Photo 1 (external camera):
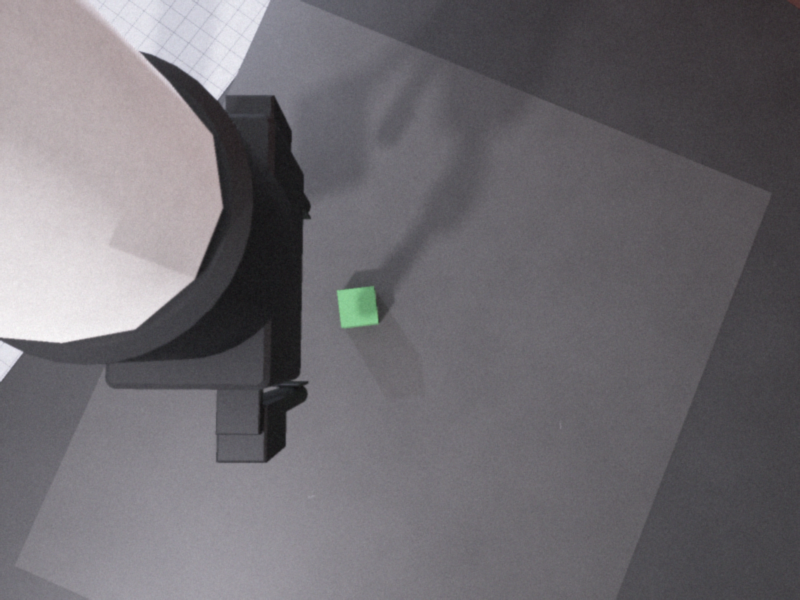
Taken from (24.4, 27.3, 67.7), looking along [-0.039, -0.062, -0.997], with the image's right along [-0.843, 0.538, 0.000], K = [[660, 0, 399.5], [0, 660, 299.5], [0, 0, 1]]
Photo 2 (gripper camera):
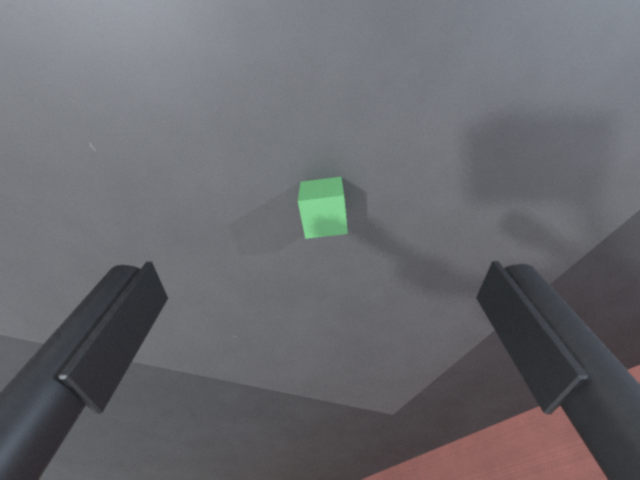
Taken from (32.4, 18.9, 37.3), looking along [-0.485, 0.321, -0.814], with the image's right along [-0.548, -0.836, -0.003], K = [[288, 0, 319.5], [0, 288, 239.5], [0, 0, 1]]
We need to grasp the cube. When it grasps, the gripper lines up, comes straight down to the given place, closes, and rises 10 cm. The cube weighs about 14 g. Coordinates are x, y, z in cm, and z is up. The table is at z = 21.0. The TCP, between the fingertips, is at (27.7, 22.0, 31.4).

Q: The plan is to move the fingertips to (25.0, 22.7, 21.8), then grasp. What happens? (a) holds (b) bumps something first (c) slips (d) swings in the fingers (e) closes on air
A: a
